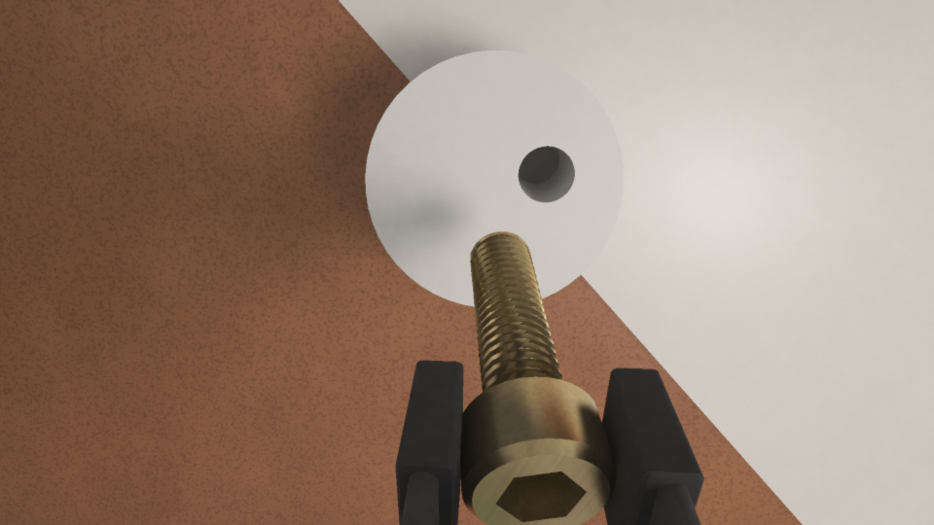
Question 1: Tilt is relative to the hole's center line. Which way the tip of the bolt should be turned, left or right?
It should be turned to the right.
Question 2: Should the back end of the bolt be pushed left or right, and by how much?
Left, 5°
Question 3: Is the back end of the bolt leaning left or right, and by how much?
Right, 5°
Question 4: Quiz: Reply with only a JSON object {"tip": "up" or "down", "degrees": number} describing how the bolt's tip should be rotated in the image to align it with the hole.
{"tip": "down", "degrees": 17}
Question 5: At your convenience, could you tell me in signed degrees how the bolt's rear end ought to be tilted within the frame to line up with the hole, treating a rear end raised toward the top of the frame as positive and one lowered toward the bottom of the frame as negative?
+17°
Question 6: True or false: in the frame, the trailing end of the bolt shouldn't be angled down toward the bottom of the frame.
True
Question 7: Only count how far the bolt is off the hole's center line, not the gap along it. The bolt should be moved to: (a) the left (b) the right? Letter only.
b
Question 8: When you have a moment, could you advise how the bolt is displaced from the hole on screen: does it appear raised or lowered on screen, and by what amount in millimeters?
Lowered, 17.4 mm
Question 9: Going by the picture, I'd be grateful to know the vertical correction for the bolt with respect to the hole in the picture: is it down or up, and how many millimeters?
Up, 17.4 mm
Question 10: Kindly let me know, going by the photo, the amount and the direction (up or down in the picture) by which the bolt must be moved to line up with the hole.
Up, 17.4 mm
